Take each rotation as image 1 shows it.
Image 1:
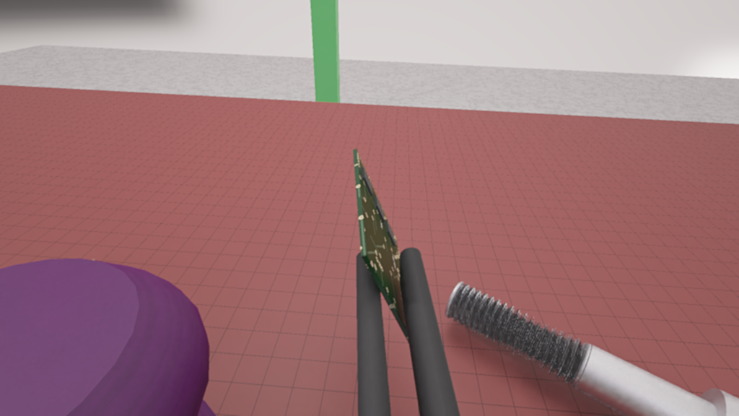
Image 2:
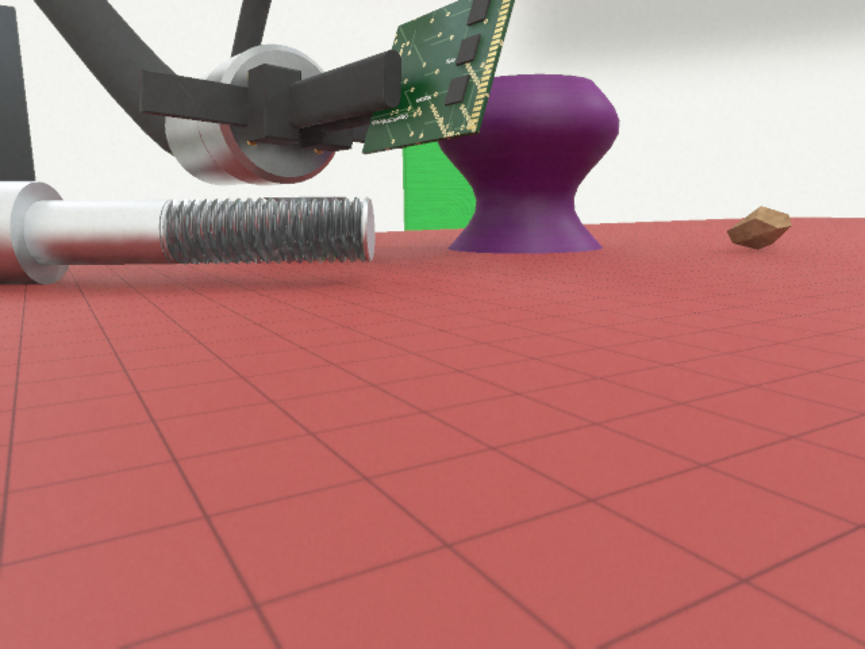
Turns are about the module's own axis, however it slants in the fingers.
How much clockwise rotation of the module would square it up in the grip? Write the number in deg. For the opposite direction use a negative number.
18
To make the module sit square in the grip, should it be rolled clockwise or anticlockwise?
clockwise
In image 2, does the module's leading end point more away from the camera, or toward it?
toward
